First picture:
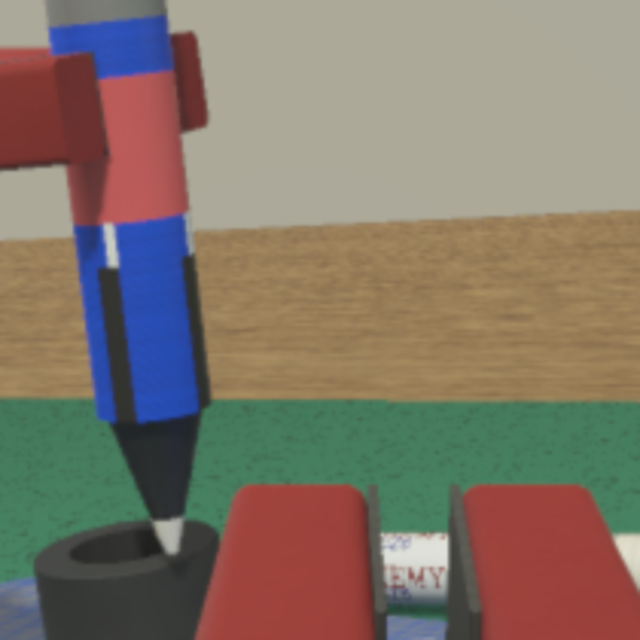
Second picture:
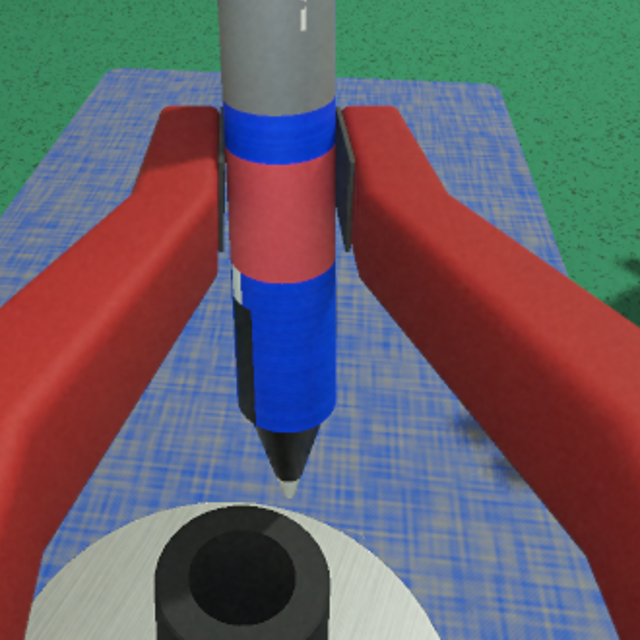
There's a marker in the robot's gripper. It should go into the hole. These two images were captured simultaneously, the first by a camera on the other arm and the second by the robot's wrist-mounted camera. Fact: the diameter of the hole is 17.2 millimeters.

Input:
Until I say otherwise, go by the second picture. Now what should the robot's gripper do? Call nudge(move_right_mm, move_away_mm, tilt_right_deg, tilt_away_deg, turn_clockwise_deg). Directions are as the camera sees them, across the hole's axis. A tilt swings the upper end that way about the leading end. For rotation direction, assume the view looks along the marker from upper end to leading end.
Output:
nudge(-7.7, -14.1, 2, -1, 0)
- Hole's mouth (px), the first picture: (125, 545)
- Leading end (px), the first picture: (172, 551)
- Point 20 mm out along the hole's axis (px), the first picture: (105, 416)
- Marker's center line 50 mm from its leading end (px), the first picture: (129, 203)
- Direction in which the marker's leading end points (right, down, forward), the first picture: [0.10, 0.98, 0.18]
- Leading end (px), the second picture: (289, 494)
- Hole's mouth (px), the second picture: (242, 575)
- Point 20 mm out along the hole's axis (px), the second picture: (241, 478)
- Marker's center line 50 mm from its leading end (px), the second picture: (282, 243)
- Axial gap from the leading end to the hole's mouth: 2.2 mm
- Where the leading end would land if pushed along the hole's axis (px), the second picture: (289, 504)
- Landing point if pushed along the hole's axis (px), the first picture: (174, 566)
